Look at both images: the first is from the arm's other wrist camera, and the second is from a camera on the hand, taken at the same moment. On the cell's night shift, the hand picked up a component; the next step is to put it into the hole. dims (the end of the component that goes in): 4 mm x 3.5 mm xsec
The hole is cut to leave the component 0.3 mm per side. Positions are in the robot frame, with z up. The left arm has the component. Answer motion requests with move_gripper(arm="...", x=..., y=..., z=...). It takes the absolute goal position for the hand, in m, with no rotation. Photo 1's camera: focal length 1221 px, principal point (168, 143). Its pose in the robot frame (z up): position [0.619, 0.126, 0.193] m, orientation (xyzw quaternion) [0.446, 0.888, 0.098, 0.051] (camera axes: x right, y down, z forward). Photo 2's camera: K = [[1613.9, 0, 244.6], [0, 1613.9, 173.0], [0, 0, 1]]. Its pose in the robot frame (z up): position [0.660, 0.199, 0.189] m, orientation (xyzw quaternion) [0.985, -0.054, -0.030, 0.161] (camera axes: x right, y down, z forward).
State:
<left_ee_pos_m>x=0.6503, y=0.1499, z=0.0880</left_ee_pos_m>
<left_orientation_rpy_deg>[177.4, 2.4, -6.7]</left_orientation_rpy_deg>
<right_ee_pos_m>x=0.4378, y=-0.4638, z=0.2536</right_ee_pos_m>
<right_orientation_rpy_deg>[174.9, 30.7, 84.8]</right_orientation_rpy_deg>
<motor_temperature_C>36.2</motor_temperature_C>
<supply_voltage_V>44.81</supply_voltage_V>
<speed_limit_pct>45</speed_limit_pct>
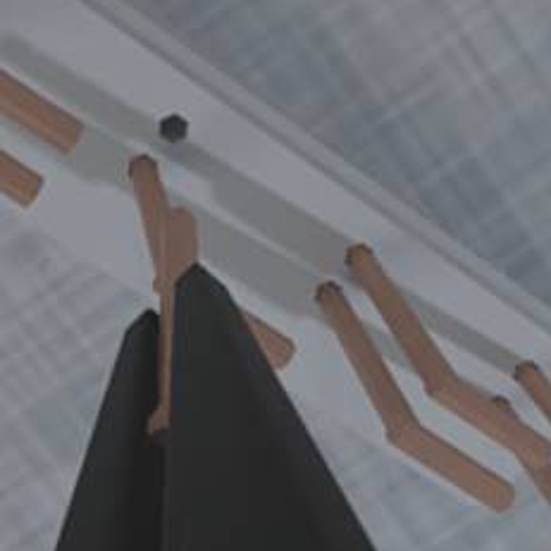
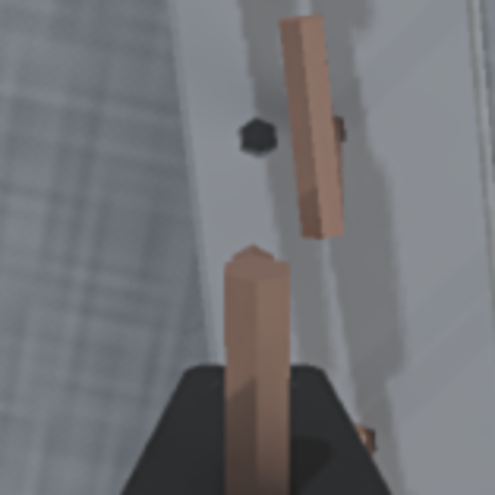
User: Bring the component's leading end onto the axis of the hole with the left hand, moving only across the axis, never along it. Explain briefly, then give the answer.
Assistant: Now at x=0.6503, y=0.1499, z=0.0880
Move by x=-0.0012, y=0.0042, z=-0.0006
x: 0.6503 - 0.0012 = 0.6491
y: 0.1499 + 0.0042 = 0.1541
z: 0.0880 - 0.0006 = 0.0874
Final answer: move_gripper(arm="left", x=0.6491, y=0.1541, z=0.0874)
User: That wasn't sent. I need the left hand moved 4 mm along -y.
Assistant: move_gripper(arm="left", x=0.6503, y=0.1459, z=0.0880)
